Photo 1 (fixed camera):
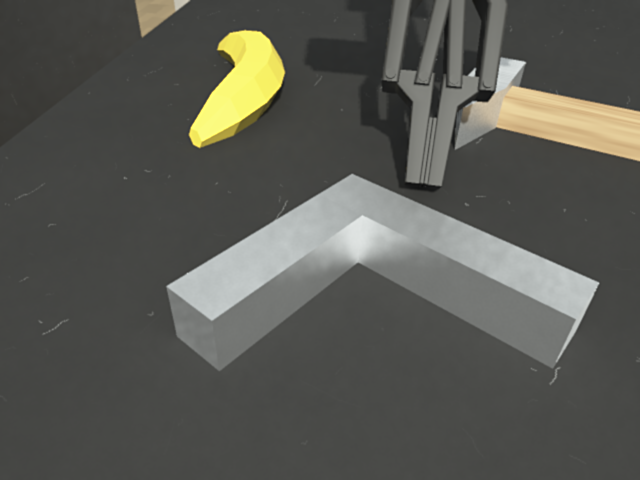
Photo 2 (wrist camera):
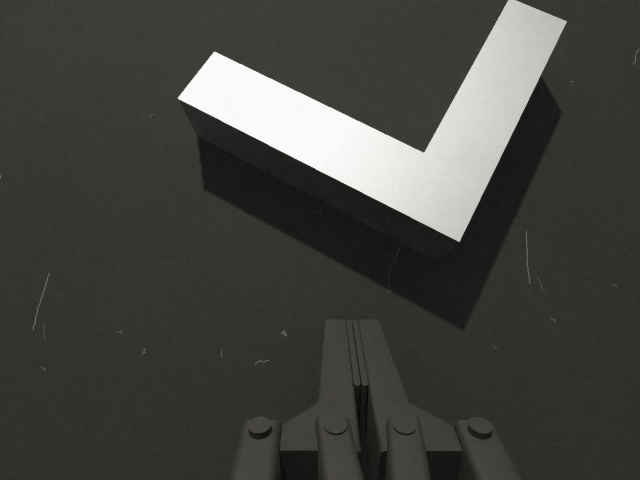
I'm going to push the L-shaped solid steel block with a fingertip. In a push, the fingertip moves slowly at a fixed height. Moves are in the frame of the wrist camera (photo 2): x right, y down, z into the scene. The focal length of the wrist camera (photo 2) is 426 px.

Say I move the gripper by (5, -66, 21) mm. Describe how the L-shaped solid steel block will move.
It slides, and turns clockwise by about 10° (seen from above).
